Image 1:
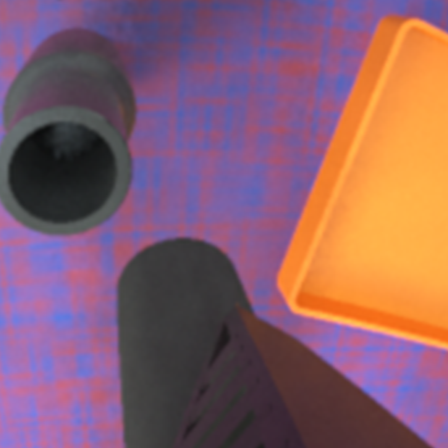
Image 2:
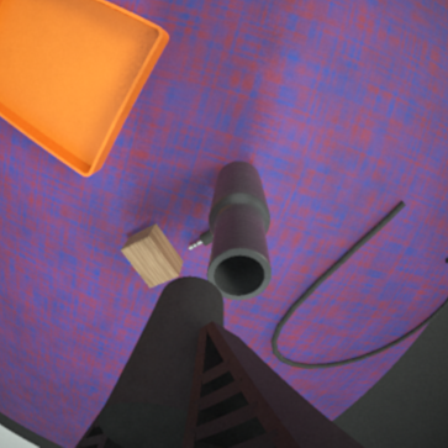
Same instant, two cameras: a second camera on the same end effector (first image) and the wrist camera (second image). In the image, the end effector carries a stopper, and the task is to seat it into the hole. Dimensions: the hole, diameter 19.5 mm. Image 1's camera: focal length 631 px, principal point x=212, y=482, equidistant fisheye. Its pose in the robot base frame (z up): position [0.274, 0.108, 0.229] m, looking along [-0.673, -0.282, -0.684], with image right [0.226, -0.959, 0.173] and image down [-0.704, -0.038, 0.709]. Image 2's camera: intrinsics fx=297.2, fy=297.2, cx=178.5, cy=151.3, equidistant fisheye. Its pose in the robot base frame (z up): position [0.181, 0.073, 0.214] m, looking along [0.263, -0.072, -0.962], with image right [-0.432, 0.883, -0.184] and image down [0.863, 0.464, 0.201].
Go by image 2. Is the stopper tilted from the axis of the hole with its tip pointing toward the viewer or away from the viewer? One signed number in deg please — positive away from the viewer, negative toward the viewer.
7
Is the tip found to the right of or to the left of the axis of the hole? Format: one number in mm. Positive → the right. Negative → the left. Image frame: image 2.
-14
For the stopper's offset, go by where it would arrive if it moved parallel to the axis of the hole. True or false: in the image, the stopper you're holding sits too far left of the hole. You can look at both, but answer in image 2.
True
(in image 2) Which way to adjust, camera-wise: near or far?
Far.
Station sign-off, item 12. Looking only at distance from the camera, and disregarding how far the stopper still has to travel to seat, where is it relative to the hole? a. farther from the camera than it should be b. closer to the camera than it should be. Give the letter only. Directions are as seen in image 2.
b
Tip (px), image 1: x=177, y=290
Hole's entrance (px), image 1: x=62, y=173
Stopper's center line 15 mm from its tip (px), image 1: x=193, y=360
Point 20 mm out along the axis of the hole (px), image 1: x=58, y=213
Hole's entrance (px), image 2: x=239, y=276
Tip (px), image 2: x=191, y=303
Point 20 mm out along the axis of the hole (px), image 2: x=238, y=311
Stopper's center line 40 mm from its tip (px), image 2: x=161, y=424
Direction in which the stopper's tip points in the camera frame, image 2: [0.15, -0.08, 0.98]
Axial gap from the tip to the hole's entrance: 32 mm
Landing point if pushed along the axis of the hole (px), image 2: x=204, y=247
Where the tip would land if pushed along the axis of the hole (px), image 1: x=155, y=209
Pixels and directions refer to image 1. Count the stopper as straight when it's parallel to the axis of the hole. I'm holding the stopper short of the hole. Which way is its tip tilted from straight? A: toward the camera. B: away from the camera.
A
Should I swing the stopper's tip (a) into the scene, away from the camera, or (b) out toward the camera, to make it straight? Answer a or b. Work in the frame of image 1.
a
